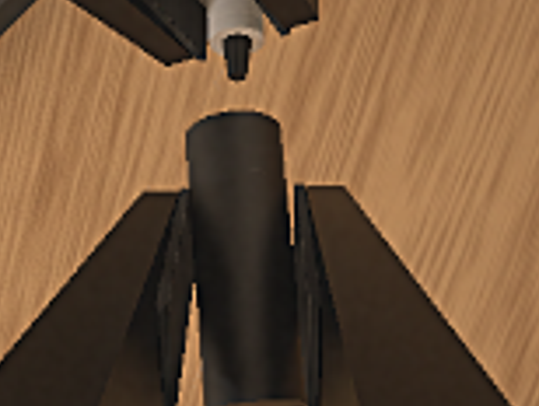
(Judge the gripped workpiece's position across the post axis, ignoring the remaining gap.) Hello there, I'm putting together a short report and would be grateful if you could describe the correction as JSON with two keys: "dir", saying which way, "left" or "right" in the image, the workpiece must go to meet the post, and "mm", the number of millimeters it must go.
{"dir": "right", "mm": 1.1}
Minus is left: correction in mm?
1.1 mm
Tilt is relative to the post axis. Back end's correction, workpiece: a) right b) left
b
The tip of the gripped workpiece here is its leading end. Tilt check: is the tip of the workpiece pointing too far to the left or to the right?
left
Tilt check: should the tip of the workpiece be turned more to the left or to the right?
right
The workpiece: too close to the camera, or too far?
Too close
